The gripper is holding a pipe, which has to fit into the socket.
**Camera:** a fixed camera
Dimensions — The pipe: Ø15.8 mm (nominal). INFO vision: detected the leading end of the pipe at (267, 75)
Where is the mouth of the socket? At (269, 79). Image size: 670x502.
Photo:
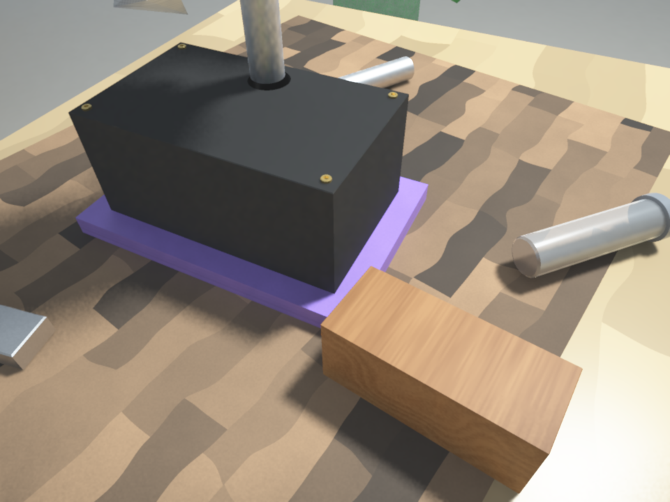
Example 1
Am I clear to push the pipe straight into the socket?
Yes. It's lined up and straight, so guide it straight in.
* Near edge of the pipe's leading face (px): (268, 83)
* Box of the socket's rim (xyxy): [247, 69, 290, 90]
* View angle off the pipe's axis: 63.4 degrees
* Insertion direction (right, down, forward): [0.01, 0.69, 0.72]
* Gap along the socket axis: 1.7 mm
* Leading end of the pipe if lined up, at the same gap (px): (268, 76)
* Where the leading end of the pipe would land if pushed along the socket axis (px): (268, 78)
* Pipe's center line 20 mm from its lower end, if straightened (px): (262, 31)
